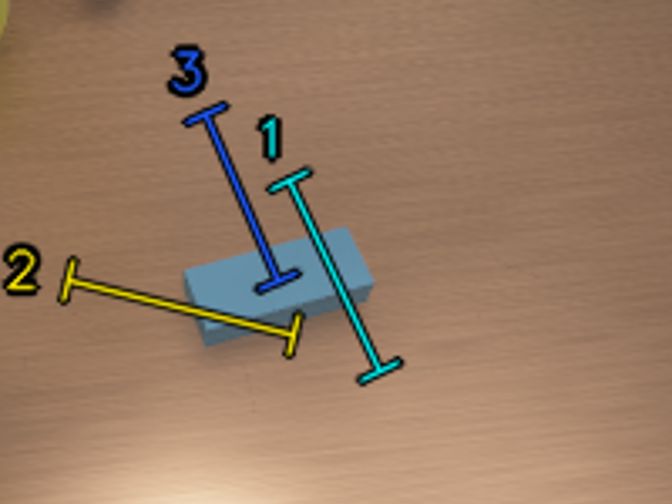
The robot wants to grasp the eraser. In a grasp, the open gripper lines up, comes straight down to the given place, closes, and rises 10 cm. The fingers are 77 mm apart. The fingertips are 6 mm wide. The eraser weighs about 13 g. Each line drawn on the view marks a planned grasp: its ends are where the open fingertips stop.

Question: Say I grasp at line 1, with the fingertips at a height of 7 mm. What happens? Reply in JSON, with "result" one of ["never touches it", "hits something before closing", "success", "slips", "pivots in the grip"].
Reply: {"result": "success"}
